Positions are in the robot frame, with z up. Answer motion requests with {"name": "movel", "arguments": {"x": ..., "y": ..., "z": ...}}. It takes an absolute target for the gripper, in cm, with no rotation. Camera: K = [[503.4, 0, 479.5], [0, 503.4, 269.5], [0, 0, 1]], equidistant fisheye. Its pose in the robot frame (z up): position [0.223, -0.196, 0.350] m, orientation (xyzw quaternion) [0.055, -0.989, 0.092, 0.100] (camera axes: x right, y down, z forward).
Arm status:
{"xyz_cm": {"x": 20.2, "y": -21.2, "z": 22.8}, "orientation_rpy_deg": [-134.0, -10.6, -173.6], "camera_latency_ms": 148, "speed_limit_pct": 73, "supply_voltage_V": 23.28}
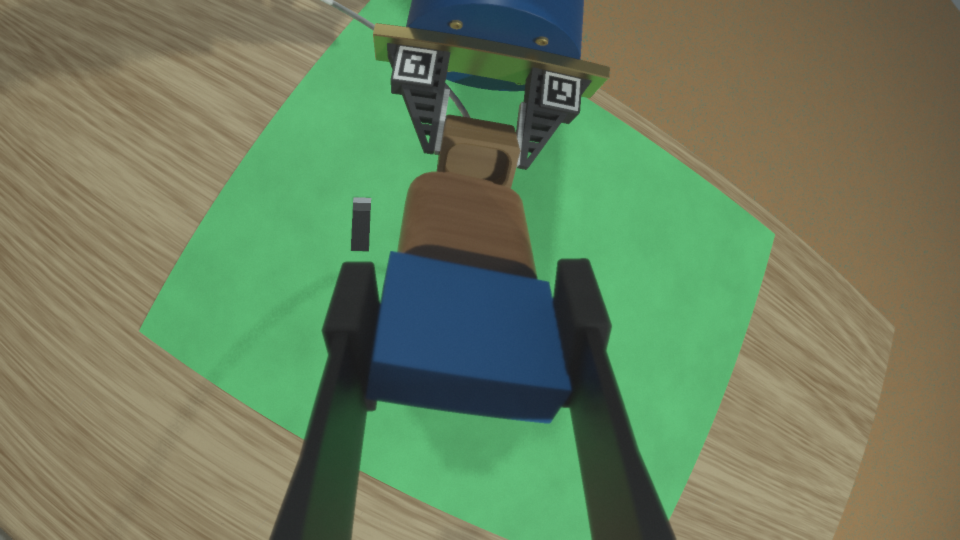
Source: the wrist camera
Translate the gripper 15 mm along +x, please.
{"name": "movel", "arguments": {"x": 21.7, "y": -21.2, "z": 22.8}}
